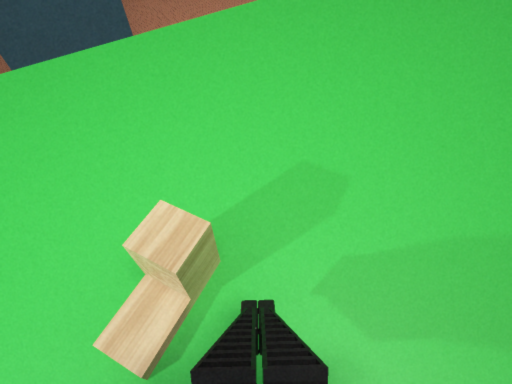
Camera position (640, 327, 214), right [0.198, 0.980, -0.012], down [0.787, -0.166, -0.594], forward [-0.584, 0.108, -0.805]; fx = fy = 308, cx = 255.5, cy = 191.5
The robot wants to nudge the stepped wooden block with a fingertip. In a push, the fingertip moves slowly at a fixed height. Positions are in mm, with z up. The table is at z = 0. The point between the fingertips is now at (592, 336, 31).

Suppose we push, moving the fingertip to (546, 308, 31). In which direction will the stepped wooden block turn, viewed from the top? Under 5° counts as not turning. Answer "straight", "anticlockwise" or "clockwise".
anticlockwise
